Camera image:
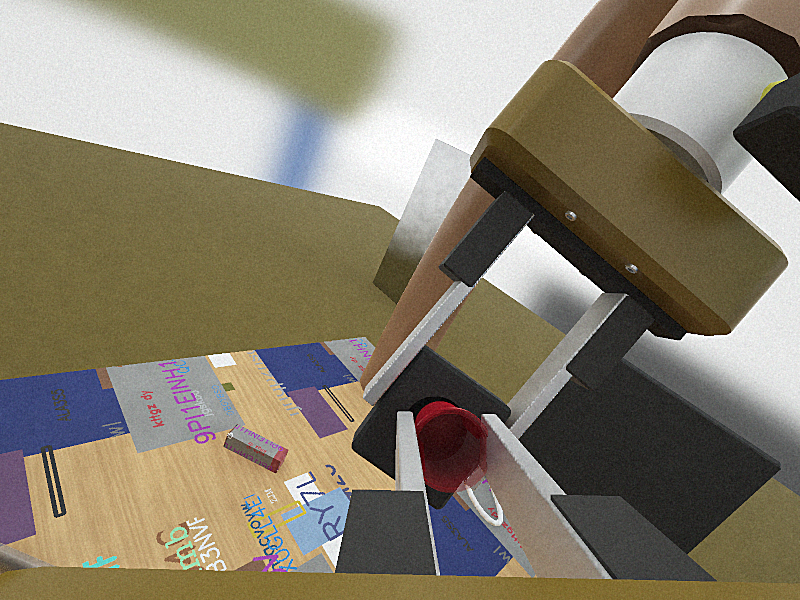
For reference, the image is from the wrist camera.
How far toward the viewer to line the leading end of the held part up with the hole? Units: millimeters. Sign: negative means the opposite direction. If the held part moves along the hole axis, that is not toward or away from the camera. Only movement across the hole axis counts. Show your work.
Leading end at x=439, y=426, hole at x=434, y=428
Gap along the axis ≈ 1.7 mm
Pushed straight in, it lands at x=439, y=425
Its miss has a component of 1.4 px toward the viewer
Scale that way ≈ 2.19 px/mm
Offset = 1.4 / 2.19 = 0.6 mm
Answer: -0.6
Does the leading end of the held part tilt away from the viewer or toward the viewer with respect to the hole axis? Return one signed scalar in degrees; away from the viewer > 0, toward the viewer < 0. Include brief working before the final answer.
Leading end at x=439, y=426
30 mm back along its center line: x=450, y=448
If it were straight, that would be at x=449, y=453
The difference has a component of 3.8 px toward the viewer
At about 2.64 px/mm, that's 3.8 / 2.64 = 1.4 mm
Its rear end leans asin(1.4 / 30) = 3° that way, so its leading end points away from the viewer
Answer: 3
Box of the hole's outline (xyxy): [402, 396, 467, 460]
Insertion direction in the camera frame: [-0.02, -0.02, 1.00]
